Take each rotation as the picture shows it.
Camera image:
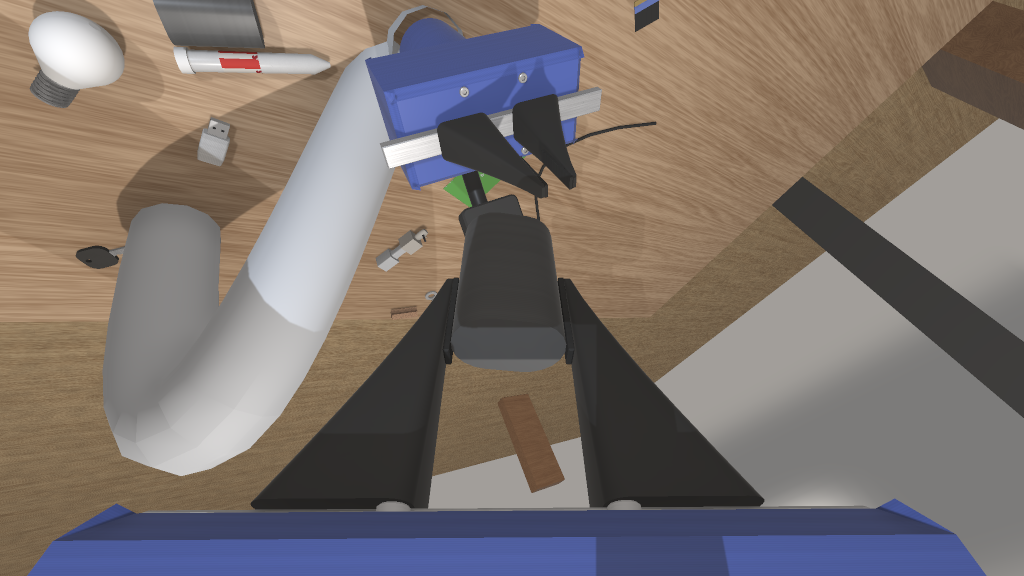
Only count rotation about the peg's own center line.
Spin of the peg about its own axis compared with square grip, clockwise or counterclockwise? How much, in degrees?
9° clockwise
